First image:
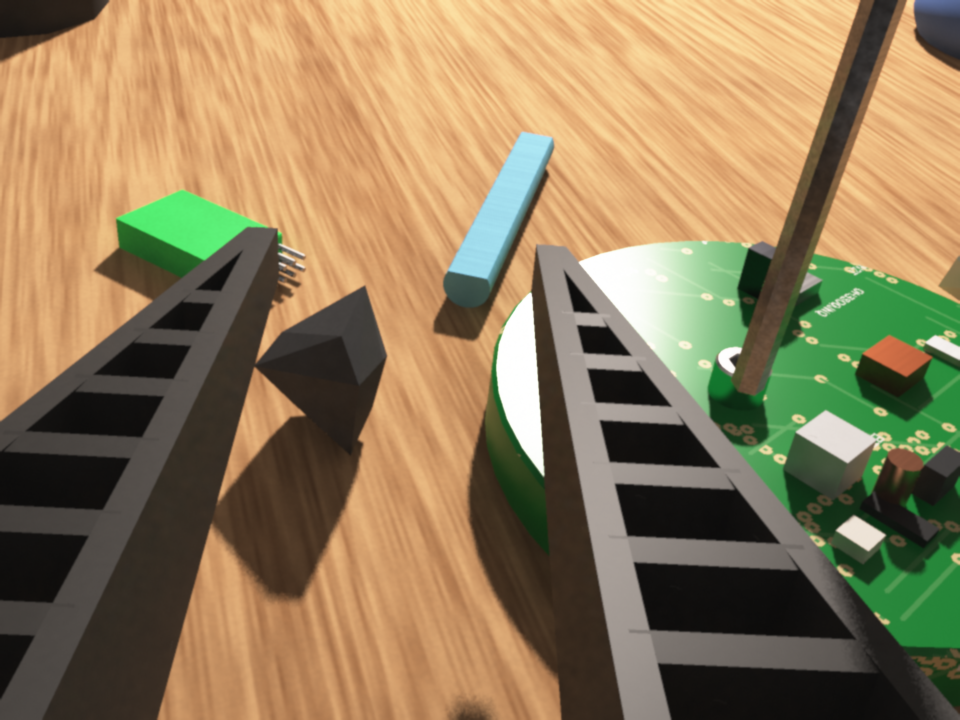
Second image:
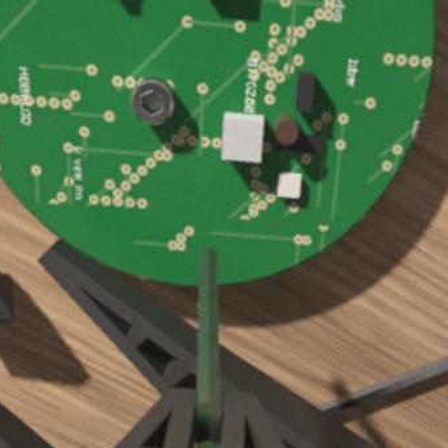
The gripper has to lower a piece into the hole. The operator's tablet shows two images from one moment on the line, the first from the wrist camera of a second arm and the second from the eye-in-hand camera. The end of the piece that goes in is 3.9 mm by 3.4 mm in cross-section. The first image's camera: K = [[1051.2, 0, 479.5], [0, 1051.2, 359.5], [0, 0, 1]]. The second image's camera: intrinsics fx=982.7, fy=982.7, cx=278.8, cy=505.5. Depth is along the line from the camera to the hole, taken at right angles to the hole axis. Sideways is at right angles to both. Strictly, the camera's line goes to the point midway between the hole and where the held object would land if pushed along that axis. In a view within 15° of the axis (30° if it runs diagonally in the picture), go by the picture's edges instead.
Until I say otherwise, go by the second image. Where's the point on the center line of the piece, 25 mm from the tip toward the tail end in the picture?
(208, 304)

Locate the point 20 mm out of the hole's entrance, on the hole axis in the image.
(140, 123)

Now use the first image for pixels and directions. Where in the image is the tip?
(746, 386)

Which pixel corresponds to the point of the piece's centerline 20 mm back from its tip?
(798, 241)

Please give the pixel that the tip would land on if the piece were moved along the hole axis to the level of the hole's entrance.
(718, 479)

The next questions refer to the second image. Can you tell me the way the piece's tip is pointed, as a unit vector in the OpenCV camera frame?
[-0.06, -0.56, 0.83]

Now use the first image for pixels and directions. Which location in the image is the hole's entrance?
(744, 362)

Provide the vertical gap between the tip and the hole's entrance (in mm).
14.7

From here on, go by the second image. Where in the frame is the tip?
(208, 255)

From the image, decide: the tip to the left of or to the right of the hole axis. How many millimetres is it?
10.9 mm right

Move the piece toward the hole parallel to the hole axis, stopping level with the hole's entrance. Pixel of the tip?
(212, 234)

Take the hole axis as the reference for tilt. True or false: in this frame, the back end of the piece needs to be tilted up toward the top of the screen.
True

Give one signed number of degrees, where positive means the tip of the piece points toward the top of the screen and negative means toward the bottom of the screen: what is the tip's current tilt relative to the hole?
2

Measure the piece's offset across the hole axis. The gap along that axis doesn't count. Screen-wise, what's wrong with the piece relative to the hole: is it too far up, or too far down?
It's too far down on the screen.

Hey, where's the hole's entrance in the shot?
(151, 103)

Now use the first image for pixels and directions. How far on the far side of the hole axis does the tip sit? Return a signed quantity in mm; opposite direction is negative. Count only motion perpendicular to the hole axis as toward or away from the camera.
-28.0

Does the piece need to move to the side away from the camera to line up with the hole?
Yes
